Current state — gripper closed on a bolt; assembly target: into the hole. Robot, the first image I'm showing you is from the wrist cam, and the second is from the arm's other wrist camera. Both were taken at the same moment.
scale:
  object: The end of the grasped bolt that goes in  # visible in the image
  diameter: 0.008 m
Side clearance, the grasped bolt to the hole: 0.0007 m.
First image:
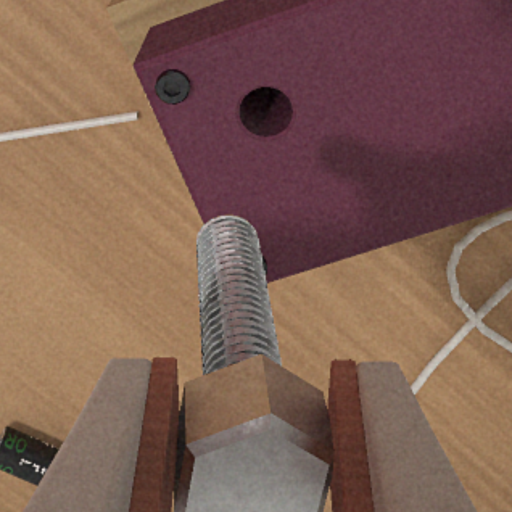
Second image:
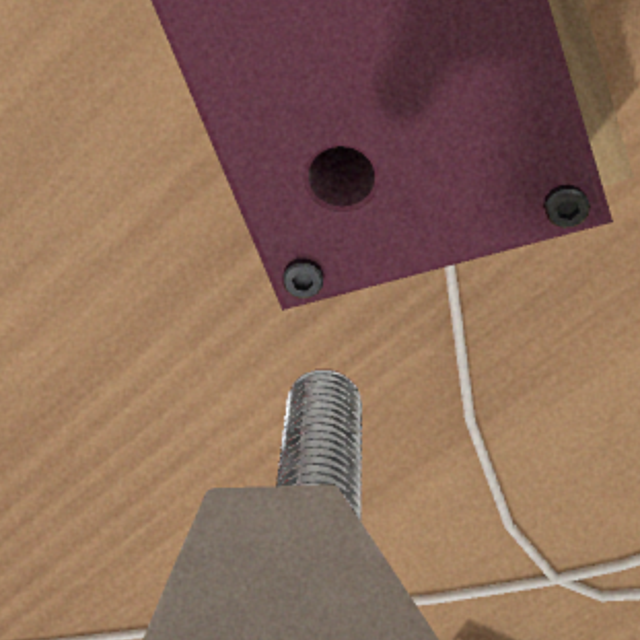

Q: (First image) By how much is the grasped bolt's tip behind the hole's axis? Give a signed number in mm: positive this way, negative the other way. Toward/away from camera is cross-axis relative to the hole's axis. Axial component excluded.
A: -0.4

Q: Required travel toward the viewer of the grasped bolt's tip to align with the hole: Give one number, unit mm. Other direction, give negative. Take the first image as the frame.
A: -0.4

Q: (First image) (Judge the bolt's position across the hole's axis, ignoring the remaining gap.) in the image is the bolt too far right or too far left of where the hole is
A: too far left
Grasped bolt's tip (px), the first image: (227, 241)
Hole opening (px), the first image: (265, 113)
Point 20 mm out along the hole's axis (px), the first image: (266, 163)
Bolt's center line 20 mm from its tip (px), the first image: (239, 345)
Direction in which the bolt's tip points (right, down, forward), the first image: [-0.10, -0.34, 0.93]
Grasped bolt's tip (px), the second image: (324, 400)
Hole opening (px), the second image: (341, 178)
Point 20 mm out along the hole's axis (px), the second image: (337, 248)
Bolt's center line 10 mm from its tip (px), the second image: (320, 457)
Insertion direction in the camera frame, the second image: [0.12, -0.37, 0.92]
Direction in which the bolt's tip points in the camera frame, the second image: [0.12, -0.27, 0.96]
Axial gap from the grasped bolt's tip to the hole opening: 43.2 mm
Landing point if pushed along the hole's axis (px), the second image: (336, 210)
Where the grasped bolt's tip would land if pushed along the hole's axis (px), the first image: (237, 110)

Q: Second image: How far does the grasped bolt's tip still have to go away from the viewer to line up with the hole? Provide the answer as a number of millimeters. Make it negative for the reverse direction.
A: -5.0

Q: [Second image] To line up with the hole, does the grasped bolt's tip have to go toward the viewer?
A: Yes
